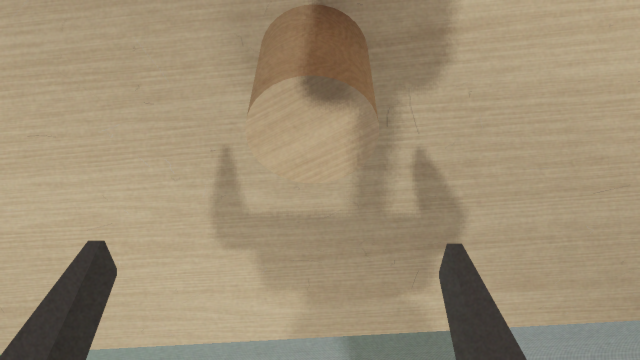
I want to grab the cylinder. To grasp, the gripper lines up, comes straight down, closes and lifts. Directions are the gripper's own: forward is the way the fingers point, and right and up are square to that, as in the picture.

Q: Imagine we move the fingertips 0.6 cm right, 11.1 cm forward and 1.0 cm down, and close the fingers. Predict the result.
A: It's held firmly, and lifts cleanly.
